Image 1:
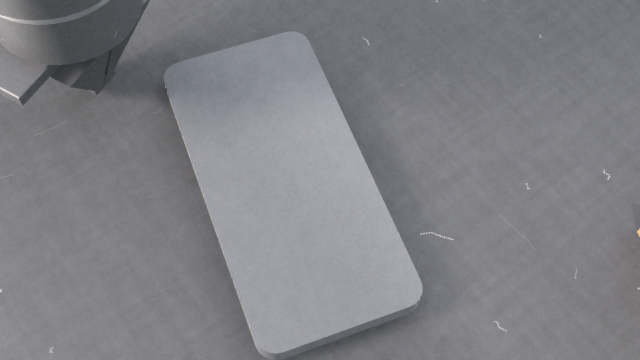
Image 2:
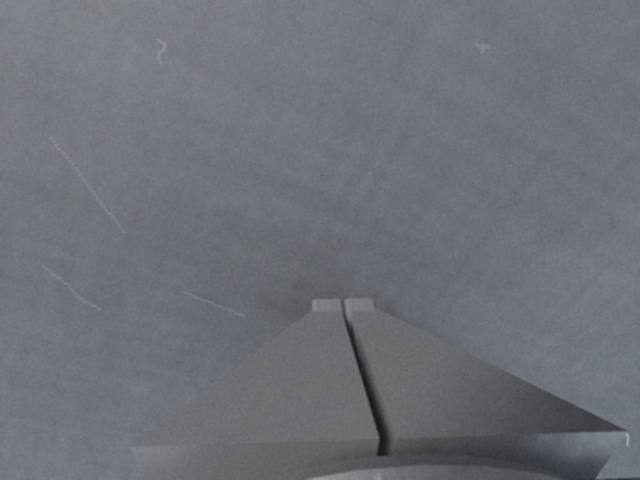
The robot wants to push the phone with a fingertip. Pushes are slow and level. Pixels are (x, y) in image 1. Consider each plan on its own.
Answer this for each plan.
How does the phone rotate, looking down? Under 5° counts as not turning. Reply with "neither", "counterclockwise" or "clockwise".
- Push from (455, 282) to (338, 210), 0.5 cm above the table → clockwise
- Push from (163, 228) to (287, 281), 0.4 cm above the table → counterclockwise
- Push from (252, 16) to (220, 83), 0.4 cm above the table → counterclockwise
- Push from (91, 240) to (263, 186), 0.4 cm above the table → neither
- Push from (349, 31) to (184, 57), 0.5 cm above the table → counterclockwise
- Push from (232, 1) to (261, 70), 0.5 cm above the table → neither
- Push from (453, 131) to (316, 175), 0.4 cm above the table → neither
